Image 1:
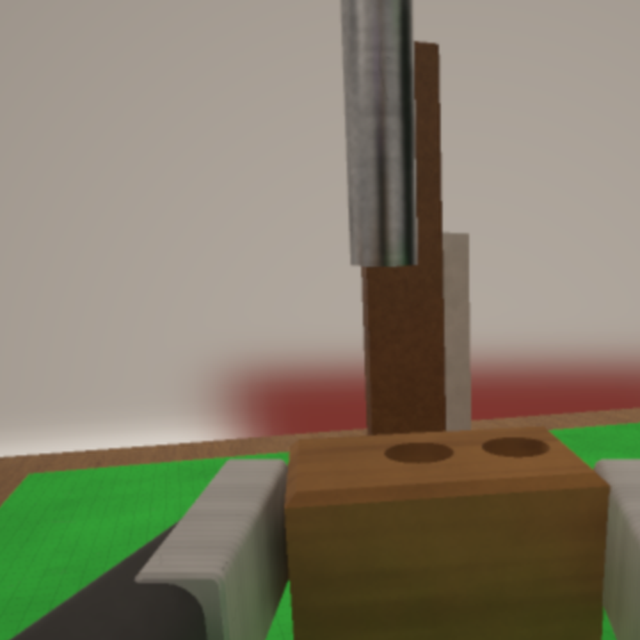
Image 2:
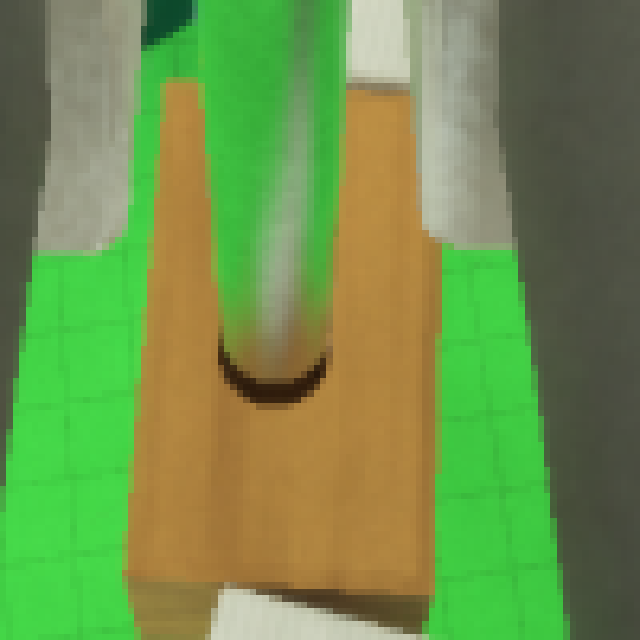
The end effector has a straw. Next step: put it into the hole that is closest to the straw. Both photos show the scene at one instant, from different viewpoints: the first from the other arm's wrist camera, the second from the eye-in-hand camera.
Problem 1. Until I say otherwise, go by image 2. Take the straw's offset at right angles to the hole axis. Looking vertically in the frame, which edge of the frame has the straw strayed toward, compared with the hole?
The bottom edge
